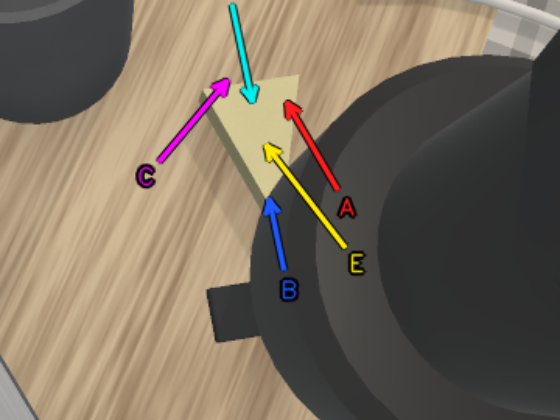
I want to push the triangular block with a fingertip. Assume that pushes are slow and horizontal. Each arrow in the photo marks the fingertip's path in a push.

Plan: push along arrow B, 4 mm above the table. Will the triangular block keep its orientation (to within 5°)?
Yes.
